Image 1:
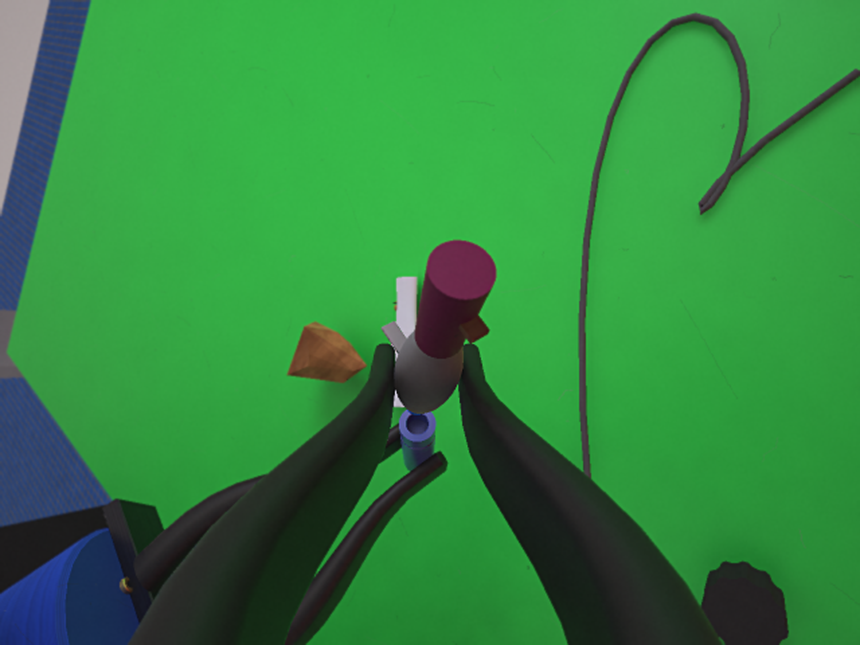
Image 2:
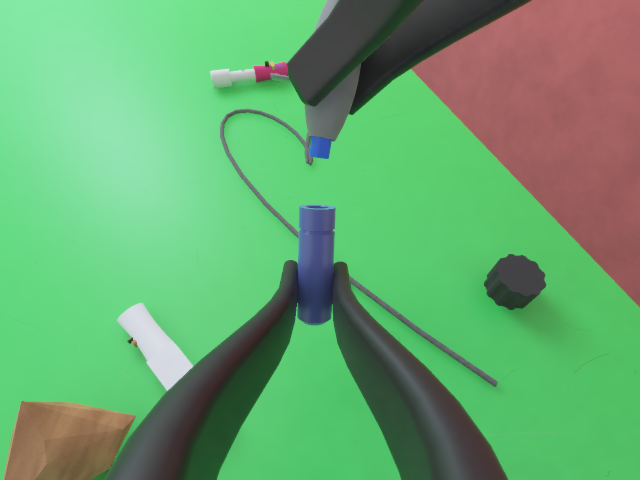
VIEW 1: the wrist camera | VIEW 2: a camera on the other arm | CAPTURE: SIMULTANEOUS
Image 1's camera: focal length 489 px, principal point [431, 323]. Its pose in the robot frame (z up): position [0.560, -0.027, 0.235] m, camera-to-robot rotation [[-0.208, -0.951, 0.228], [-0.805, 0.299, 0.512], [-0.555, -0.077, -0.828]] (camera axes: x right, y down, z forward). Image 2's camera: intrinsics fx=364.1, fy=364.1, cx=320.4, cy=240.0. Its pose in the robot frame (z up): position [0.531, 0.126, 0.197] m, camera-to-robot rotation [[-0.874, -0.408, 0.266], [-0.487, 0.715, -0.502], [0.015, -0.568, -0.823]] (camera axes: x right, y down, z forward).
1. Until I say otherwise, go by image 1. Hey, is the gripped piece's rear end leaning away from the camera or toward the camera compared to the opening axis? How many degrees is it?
toward, 4.8 degrees

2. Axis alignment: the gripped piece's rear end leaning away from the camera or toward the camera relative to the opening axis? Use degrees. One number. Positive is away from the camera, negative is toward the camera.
-4.8

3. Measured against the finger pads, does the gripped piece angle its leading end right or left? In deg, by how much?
left, 7.2 degrees

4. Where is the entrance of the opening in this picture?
[417, 423]

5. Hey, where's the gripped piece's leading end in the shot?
[415, 405]

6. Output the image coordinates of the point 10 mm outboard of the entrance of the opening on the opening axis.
[416, 411]

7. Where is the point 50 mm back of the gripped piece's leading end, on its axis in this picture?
[443, 323]

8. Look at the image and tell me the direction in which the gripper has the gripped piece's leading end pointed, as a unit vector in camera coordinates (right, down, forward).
[-0.13, 0.46, 0.88]

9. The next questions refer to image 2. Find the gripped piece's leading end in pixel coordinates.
[318, 157]

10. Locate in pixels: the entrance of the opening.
[317, 206]

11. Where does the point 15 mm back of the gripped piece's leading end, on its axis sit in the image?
[327, 105]

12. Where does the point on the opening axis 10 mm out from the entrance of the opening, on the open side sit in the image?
[318, 173]

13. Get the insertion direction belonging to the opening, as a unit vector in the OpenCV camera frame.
[-0.03, 0.97, 0.22]

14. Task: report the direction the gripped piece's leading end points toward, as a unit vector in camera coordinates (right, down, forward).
[-0.16, 0.97, 0.16]

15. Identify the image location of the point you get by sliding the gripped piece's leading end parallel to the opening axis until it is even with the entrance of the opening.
[317, 206]

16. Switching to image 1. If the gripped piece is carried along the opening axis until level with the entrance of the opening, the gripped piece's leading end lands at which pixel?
[416, 424]

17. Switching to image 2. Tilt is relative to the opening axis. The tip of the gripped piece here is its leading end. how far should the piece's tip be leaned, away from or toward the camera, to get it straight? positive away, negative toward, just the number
+3.4°
